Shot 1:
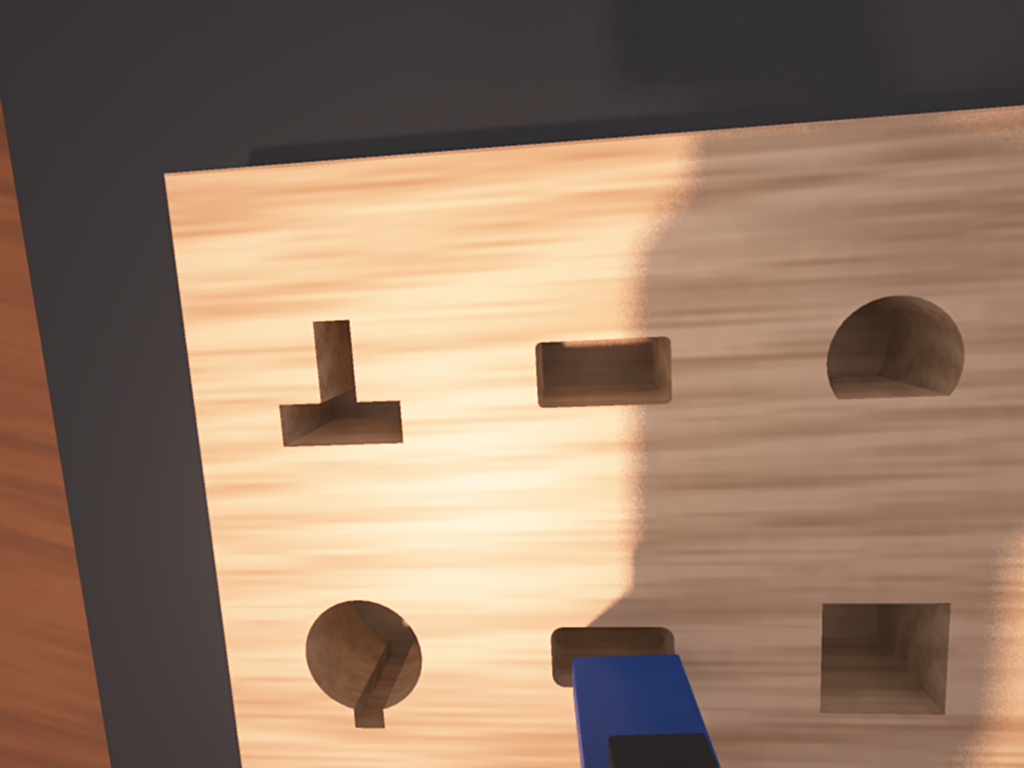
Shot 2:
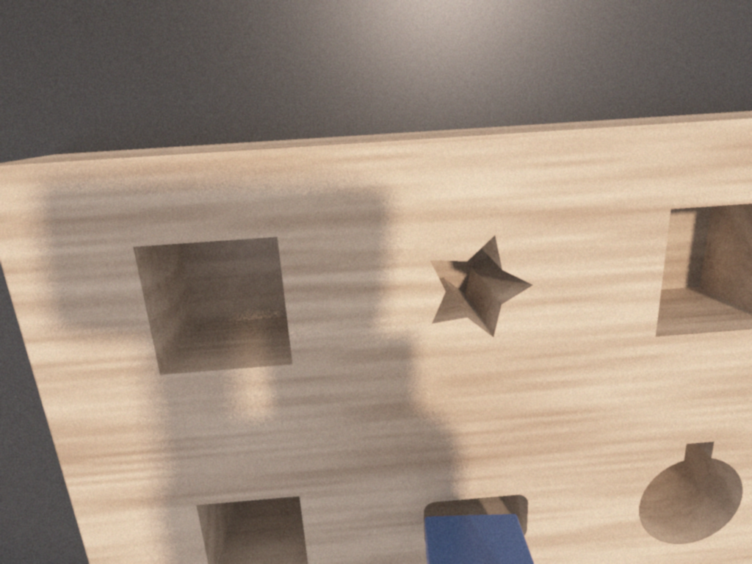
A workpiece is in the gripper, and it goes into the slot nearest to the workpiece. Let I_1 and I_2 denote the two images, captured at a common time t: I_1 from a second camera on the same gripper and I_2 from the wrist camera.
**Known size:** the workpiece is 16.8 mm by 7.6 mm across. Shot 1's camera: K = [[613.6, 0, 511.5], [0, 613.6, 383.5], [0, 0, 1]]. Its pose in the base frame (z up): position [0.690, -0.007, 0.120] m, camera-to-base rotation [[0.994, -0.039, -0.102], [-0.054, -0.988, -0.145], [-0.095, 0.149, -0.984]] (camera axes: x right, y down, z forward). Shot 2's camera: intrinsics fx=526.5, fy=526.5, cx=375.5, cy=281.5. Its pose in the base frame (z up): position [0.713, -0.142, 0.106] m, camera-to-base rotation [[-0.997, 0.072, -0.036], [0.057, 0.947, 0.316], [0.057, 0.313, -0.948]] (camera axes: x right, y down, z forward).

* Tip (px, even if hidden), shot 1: [625, 673]
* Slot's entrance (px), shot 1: [612, 657]
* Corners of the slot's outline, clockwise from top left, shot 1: [549, 626], [674, 627], [675, 688], [552, 687]
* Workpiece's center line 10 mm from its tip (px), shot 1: [636, 722]
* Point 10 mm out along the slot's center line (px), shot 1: [616, 697]
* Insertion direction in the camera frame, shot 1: [0.10, -0.15, 0.98]
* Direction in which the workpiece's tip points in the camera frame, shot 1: [0.02, -0.23, 0.97]
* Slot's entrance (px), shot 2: [476, 521]
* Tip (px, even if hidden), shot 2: [470, 530]
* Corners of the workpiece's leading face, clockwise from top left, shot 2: [428, 517], [512, 514], [512, 543], [429, 546]
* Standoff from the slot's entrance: 0.0030 m
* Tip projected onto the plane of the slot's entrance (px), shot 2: [466, 518]
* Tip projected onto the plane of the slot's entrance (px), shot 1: [623, 662]
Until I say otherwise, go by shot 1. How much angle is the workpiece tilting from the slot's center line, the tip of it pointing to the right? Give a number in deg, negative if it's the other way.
-4
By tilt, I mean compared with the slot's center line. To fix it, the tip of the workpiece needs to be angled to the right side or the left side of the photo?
It needs to be angled to the right side.
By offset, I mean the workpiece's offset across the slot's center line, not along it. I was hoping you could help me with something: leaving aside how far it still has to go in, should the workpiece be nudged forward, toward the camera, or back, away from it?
forward
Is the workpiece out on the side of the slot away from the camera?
Yes
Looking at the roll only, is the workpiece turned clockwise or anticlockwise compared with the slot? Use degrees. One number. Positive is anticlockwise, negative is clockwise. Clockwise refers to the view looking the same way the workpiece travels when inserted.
0
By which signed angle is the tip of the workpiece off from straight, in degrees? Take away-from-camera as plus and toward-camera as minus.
-5°
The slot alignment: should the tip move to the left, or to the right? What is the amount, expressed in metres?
Left, 0.0017 m
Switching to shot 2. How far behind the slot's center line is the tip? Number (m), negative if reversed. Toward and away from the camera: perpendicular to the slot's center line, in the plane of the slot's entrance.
-0.0012
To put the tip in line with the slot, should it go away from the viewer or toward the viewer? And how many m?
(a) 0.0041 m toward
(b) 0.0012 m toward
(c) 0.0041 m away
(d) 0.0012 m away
d
